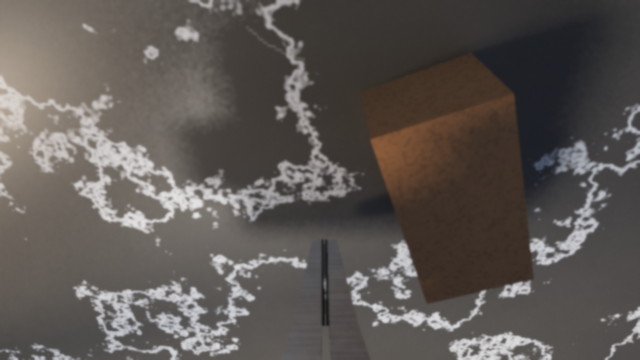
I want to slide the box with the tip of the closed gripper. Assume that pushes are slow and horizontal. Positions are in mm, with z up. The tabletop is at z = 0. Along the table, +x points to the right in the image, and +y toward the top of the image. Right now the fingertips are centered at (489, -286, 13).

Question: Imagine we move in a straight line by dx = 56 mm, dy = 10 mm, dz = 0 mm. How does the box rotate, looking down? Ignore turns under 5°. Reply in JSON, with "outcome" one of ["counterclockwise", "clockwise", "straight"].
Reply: {"outcome": "counterclockwise"}

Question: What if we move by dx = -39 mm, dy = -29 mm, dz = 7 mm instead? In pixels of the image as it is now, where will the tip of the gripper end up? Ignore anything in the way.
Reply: (214, 319)
